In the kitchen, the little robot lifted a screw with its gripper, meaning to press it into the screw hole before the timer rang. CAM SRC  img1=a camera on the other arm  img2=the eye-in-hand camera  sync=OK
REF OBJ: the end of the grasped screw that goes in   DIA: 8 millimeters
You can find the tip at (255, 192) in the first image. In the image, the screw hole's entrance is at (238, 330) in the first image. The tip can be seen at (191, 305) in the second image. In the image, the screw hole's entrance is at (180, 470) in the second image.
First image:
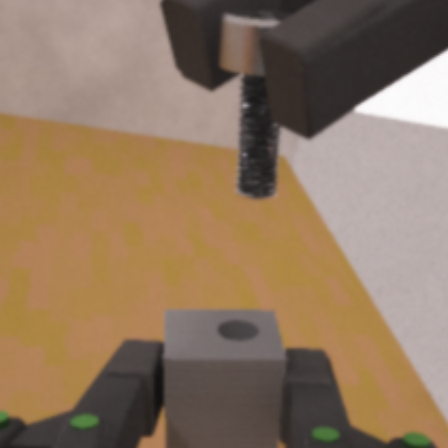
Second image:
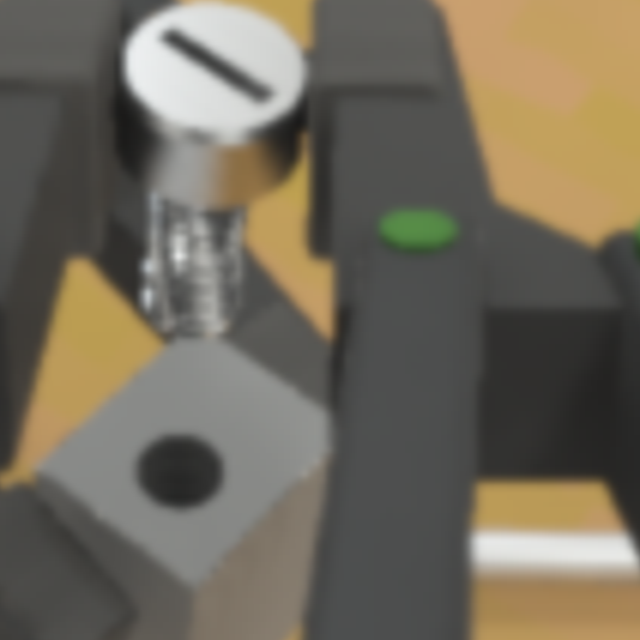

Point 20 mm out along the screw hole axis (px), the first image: (242, 240)
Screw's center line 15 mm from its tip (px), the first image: (260, 108)
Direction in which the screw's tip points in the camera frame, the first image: [-0.06, 0.82, 0.58]
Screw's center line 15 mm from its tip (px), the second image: (202, 191)
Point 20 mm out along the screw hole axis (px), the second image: (193, 348)
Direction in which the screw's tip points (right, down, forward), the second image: [-0.12, 0.67, 0.73]
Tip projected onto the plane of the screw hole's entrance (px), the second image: (172, 489)
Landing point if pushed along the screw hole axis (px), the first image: (247, 328)
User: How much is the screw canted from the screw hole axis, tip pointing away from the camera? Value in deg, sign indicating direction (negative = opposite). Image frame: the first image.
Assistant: 0.0
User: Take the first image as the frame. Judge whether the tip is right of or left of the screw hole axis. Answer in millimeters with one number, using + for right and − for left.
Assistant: +2
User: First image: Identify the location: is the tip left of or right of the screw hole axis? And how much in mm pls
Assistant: 2 mm right
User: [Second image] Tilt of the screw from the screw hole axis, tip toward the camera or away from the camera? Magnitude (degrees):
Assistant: 0.0 degrees
